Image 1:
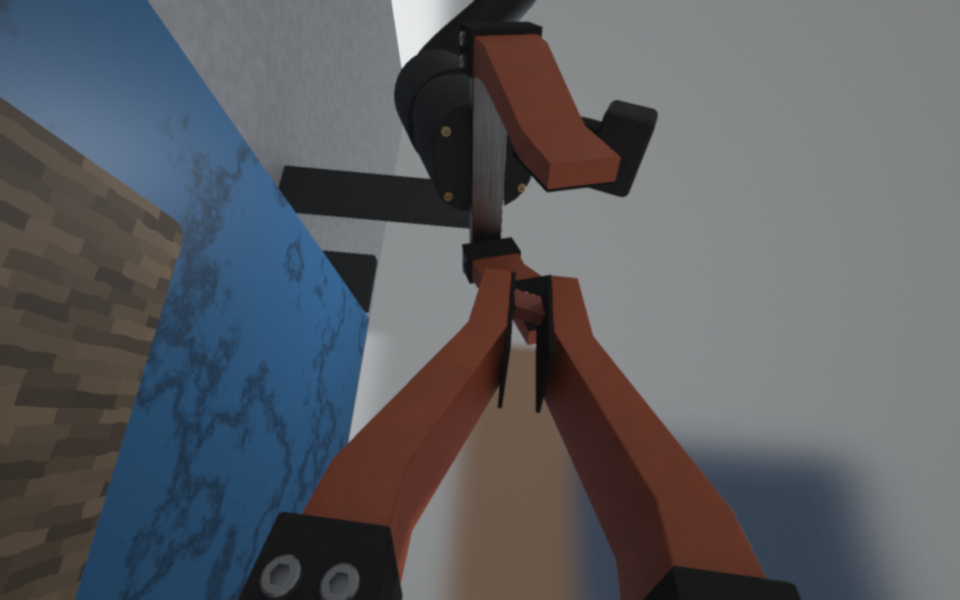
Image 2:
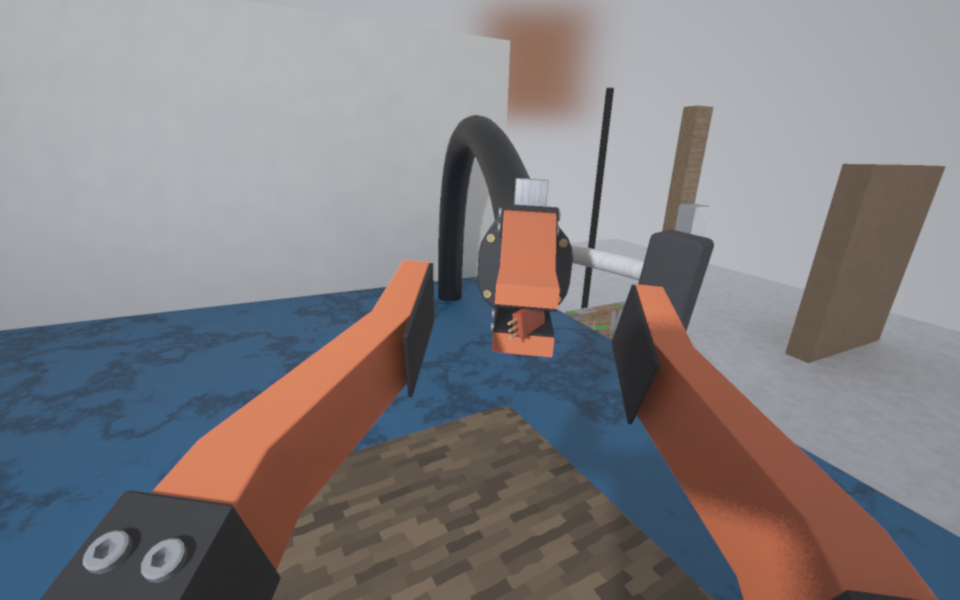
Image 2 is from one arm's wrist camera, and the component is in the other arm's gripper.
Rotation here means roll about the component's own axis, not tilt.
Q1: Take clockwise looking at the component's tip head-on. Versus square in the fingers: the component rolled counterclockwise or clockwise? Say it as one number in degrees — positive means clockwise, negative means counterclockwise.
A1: -10
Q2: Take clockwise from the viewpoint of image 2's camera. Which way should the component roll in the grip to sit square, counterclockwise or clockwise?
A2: Clockwise
